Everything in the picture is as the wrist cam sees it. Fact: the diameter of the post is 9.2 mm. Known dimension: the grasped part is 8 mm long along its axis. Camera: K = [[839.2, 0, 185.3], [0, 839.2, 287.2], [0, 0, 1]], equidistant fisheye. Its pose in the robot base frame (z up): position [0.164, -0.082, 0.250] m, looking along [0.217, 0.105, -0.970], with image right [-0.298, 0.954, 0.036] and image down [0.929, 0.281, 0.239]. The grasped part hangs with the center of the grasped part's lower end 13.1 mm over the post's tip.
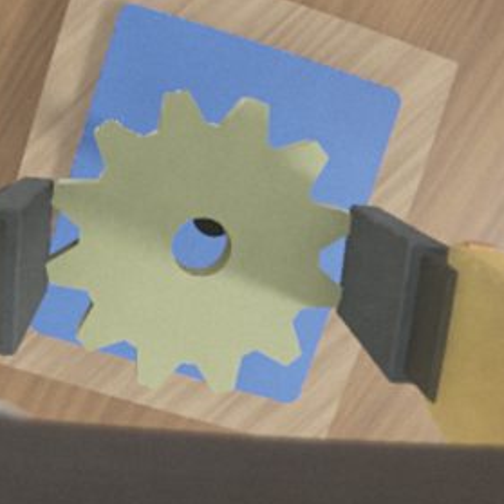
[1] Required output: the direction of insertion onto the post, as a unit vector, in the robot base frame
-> [0.00, 0.00, -1.00]

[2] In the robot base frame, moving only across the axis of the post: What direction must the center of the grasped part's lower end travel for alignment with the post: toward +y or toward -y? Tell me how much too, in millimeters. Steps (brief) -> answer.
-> Move to the right ≈ 4.2 mm, along [-0.30, 0.95, 0.00]
Move toward the bottom of the picture ≈ -2.6 mm, along [0.95, 0.30, 0.00]
y: 4.2 × 0.95 + -2.6 × 0.3 = 3.2 mm
So: +y, 3.2 mm

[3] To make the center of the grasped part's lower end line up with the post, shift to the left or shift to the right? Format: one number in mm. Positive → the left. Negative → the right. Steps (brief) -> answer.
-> Leading end at (197, 239), post at (214, 215)
Gap along the axis ≈ 13.1 mm
Pushed straight on, it lands at (193, 227)
Its miss has a component of 20.7 px to the left
Scale that way ≈ 4.94 px/mm
Offset = 20.7 / 4.94 = 4.2 mm
So: -4.2

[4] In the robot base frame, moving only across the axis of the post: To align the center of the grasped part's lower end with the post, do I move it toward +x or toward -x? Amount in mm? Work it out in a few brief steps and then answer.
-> Move to the right ≈ 4.2 mm, along [-0.30, 0.95, 0.00]
Move toward the bottom of the picture ≈ -2.6 mm, along [0.95, 0.30, 0.00]
x: 4.2 × -0.3 + -2.6 × 0.95 = -3.7 mm
So: -x, 3.7 mm

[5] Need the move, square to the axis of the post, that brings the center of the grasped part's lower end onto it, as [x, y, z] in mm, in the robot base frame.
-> [-3.7, 3.2, 0.0]

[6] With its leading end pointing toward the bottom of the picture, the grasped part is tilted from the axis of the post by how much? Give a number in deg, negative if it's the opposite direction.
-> +1

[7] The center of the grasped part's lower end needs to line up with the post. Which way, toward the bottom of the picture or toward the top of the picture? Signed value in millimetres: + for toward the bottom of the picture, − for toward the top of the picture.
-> -2.6

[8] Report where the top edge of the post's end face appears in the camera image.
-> (214, 192)

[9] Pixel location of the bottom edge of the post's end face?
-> (214, 237)

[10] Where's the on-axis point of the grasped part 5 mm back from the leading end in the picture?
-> (200, 244)

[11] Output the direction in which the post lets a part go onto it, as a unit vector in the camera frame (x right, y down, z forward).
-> [-0.04, -0.24, 0.97]

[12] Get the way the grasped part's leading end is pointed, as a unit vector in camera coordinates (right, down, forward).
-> [-0.09, -0.23, 0.97]

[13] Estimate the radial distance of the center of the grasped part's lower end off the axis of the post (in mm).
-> 4.9 mm
